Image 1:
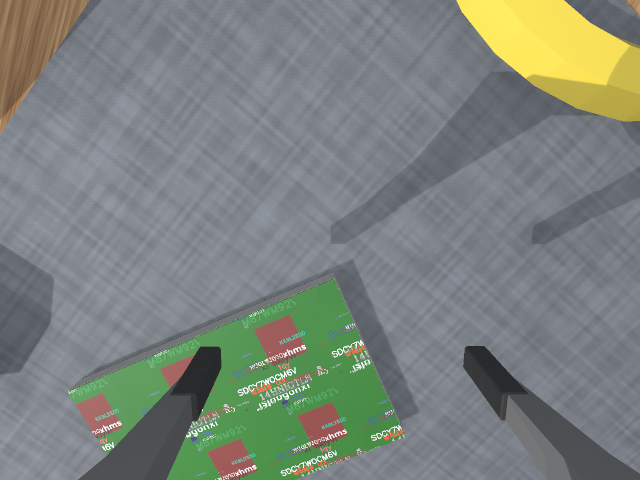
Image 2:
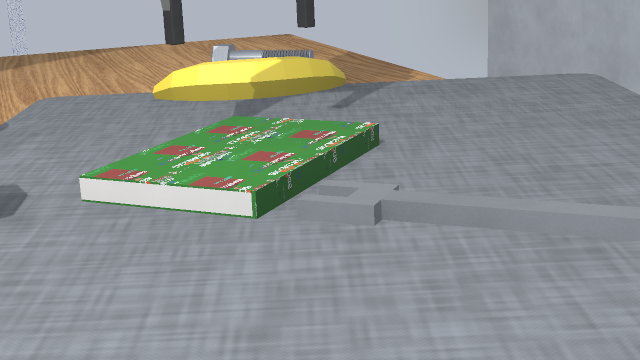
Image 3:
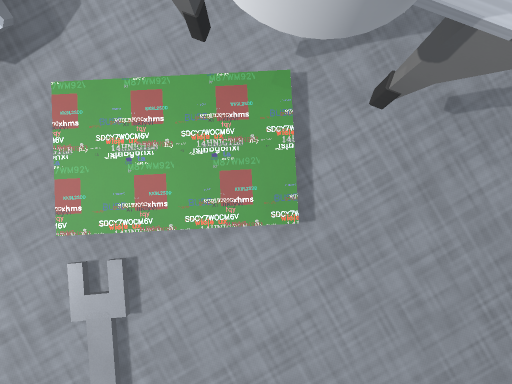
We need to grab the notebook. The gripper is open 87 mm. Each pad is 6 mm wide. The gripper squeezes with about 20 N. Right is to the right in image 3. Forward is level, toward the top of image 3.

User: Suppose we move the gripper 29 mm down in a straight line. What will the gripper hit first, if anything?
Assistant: Nothing
